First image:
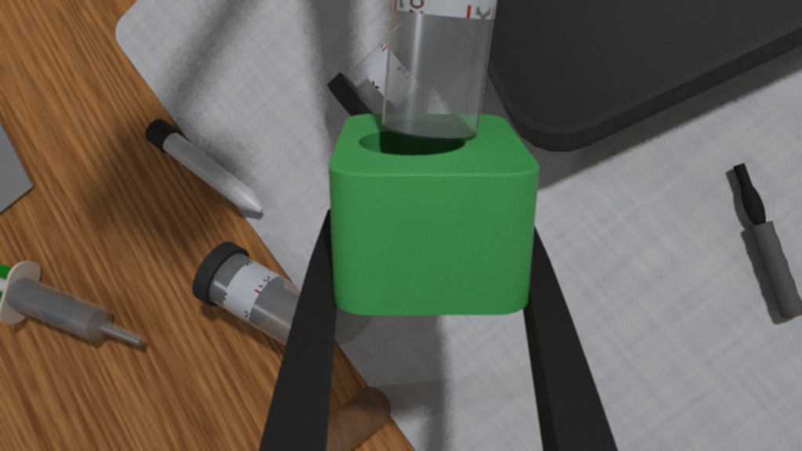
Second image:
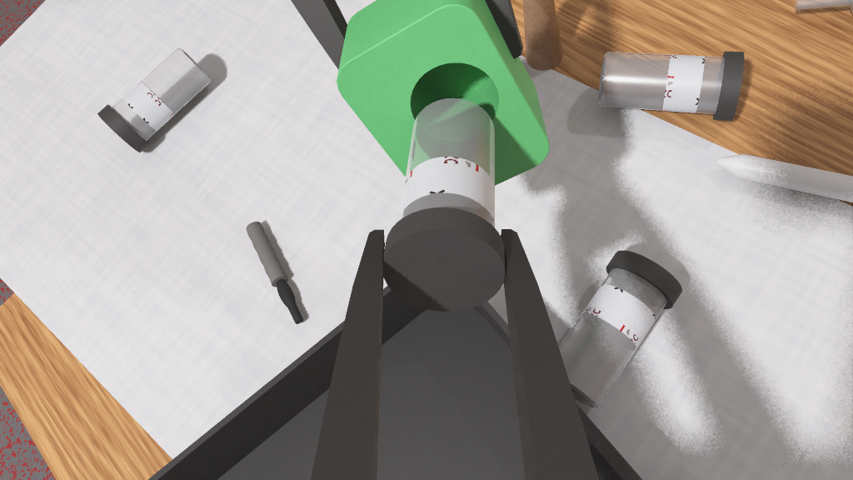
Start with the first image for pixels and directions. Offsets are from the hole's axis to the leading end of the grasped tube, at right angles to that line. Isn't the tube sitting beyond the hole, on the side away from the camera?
Yes
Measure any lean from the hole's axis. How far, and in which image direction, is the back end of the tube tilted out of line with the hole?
5° to the right
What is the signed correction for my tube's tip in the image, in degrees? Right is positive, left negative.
5°
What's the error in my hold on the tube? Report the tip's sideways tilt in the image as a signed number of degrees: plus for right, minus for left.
-5°
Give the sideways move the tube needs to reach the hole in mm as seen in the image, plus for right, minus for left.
-4.2 mm
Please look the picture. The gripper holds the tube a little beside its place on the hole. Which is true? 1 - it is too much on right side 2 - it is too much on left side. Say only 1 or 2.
1
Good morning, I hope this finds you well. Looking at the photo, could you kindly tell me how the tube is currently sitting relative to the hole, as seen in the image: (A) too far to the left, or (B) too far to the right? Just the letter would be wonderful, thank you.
B
